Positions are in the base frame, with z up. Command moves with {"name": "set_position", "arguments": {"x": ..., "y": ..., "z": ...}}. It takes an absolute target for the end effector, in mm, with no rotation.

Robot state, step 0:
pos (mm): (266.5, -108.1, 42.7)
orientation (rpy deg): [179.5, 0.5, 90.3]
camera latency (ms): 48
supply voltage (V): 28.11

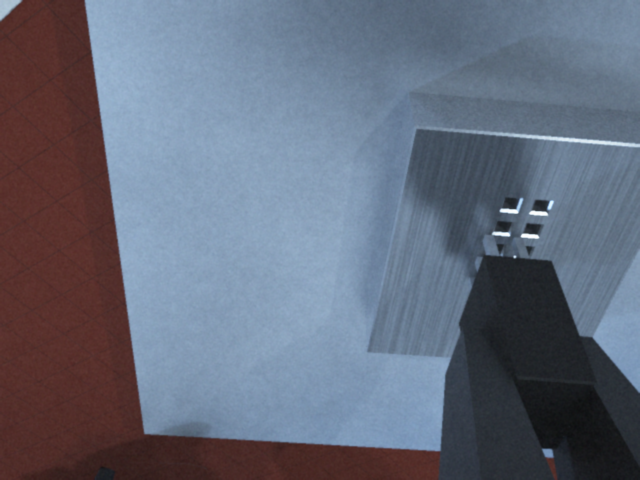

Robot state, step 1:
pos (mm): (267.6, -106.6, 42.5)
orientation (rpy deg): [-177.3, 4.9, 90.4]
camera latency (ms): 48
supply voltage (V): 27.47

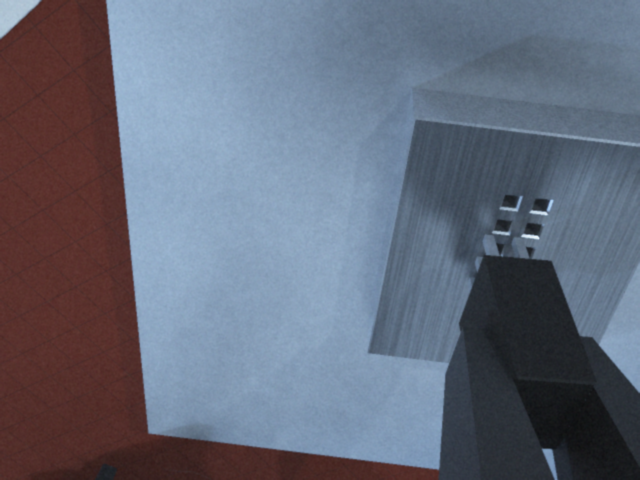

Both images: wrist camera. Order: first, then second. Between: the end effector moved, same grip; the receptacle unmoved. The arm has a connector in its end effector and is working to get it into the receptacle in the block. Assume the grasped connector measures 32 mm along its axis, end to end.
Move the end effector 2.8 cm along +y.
{"name": "set_position", "arguments": {"x": 267.6, "y": -78.6, "z": 42.5}}
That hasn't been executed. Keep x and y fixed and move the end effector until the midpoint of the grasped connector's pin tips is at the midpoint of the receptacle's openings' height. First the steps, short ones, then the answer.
Now at (267.6, -106.6, 42.5)
Move by (0.0, 0.0, -0.7)
x: 267.6 + 0.0 = 267.6
y: -106.6 + 0.0 = -106.6
z: 42.5 - 0.7 = 41.8
Answer: {"name": "set_position", "arguments": {"x": 267.6, "y": -106.6, "z": 41.8}}
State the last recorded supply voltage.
27.47 V
